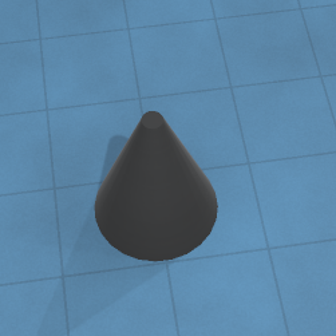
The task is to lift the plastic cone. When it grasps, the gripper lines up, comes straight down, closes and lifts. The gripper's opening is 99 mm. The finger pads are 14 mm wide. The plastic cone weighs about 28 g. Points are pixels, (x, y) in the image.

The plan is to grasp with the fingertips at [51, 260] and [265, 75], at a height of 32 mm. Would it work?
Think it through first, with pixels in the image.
Way in: clear.
The fingers overlap it by 20 mm from their tips.
Width at the pads: 20 mm
Once gripped, the pads press on it about 20° from head-on.
Weight: about 28 g
Center of mass: [155, 183], 3 mm horizontally from the middle of where it's gripped
The pads can hold that.
Answer: Yes.
